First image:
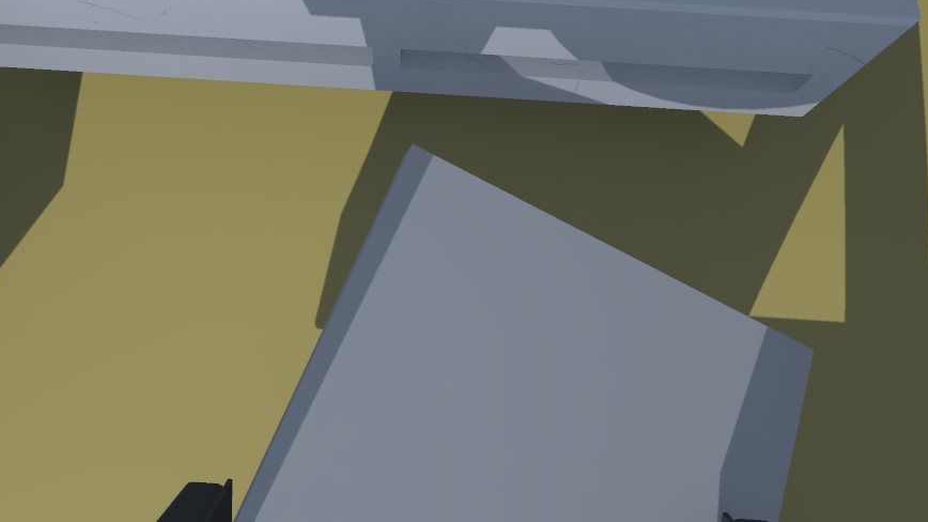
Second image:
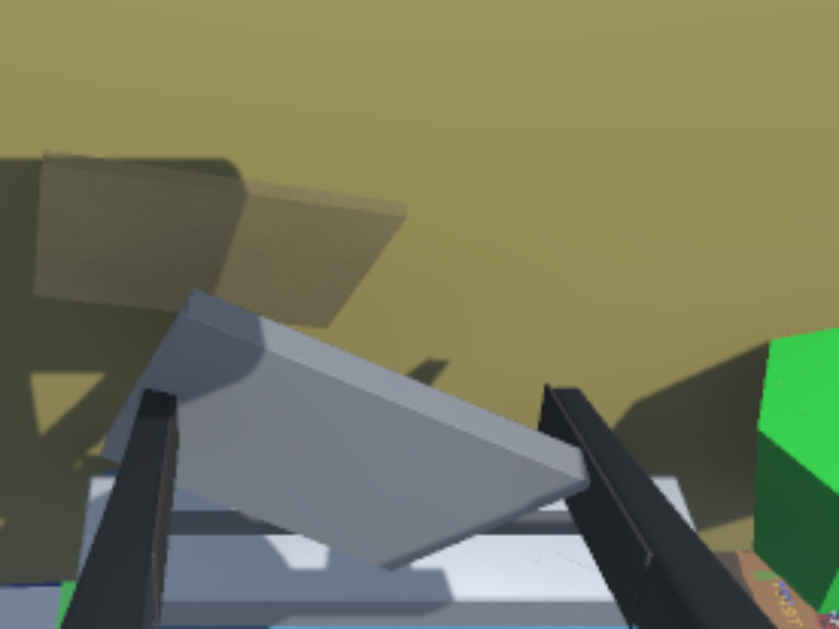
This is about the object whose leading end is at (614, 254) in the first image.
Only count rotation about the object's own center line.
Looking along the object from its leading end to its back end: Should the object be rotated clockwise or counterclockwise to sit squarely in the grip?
Clockwise
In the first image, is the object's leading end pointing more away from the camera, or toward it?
Away
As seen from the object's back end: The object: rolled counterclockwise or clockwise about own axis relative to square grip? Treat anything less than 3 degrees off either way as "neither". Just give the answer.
Clockwise
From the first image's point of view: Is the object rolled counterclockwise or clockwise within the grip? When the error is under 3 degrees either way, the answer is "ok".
Clockwise
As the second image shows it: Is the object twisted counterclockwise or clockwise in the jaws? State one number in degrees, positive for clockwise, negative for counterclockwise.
14.5
